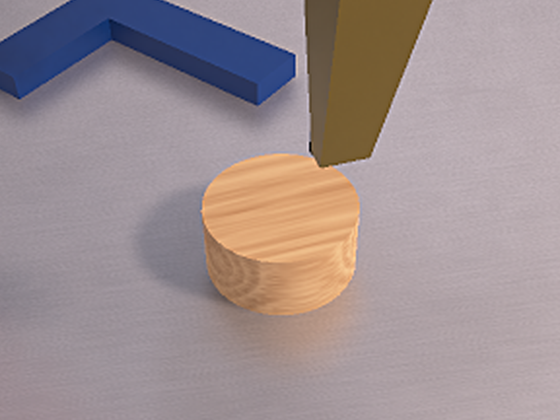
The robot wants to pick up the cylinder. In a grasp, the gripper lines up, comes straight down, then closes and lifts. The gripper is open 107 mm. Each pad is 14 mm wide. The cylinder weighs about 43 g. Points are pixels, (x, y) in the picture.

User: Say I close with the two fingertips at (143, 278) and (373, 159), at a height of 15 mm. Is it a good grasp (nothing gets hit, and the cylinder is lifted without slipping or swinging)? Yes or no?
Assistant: Yes
